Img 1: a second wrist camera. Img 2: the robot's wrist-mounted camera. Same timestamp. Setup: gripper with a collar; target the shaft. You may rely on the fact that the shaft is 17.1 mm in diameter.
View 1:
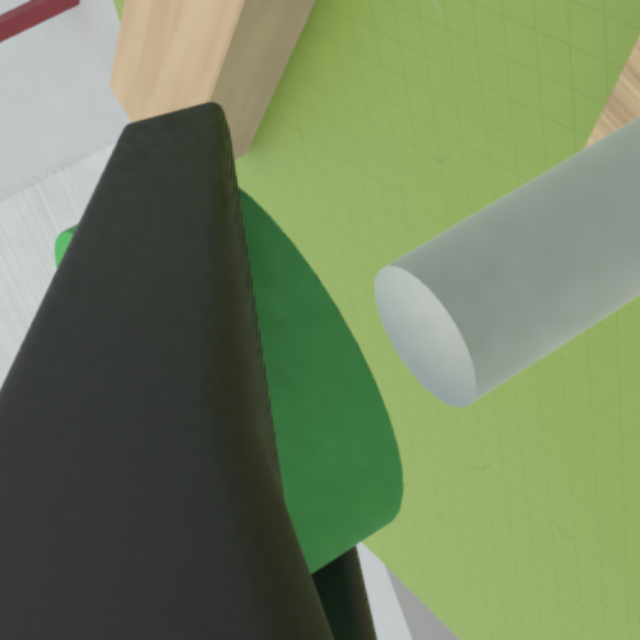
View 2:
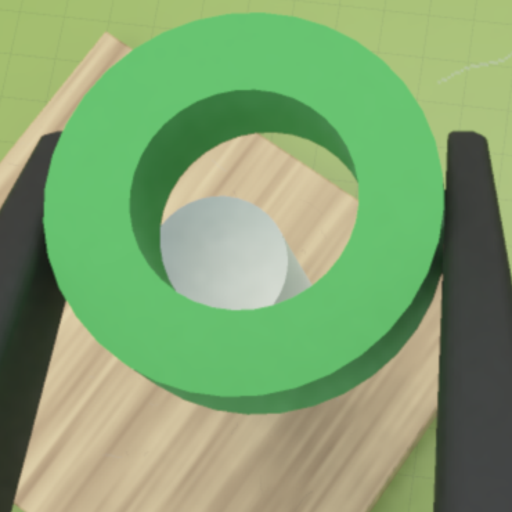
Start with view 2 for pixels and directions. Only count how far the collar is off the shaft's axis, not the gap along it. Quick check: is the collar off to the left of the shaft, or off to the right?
It's off to the right.
